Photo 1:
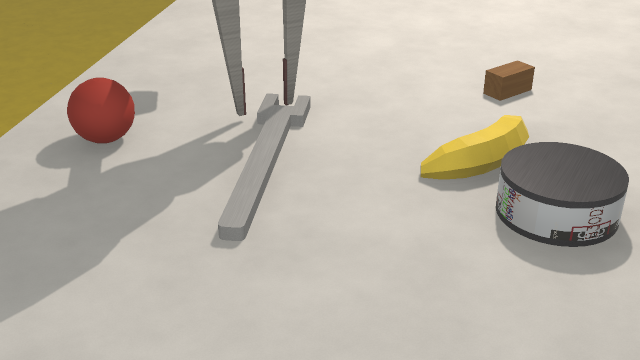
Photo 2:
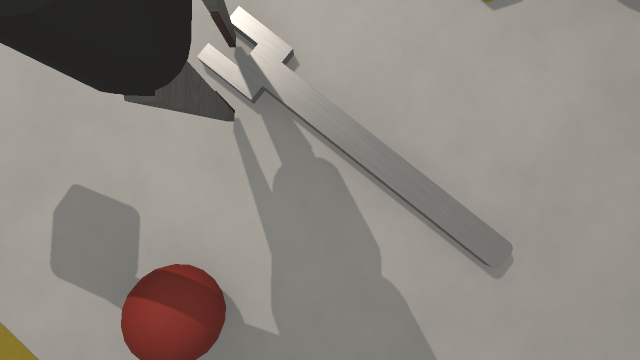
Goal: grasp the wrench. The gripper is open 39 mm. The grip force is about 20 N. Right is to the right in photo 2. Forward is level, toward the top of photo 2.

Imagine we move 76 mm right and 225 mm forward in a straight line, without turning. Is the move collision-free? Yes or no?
No
